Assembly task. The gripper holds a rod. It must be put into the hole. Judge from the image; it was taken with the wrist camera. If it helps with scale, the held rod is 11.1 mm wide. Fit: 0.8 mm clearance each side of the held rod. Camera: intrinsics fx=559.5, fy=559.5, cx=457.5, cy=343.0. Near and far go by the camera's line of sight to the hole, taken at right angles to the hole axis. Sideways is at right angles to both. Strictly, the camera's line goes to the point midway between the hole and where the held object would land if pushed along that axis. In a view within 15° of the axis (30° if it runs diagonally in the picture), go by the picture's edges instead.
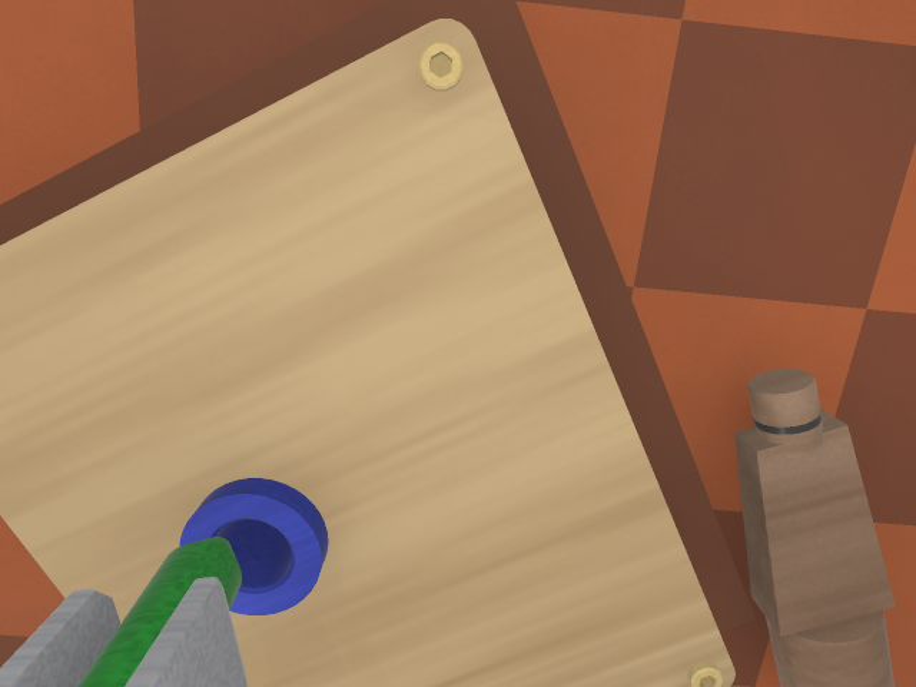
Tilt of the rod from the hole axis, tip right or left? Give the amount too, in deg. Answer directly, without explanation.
Left, 2.6 deg
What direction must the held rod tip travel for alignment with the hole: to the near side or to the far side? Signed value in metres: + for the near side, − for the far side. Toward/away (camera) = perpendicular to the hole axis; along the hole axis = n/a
0.000
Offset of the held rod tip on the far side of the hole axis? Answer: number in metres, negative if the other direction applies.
0.000
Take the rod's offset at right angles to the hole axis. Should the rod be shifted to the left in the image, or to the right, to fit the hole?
It should be shifted to the right.
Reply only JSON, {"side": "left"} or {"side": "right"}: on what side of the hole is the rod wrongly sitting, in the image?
{"side": "left"}
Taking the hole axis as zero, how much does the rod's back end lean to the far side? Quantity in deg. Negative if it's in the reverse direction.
-1.8
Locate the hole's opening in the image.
x=250, y=556
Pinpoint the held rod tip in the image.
x=218, y=547
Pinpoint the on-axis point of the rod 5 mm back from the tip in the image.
x=206, y=568
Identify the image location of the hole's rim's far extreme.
x=233, y=585
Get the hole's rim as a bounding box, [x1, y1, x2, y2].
[210, 521, 290, 590]
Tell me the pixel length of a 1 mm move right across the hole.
6.4
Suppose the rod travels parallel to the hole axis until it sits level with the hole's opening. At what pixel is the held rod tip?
x=222, y=541
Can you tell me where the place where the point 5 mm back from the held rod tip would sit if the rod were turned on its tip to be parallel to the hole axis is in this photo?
x=204, y=568
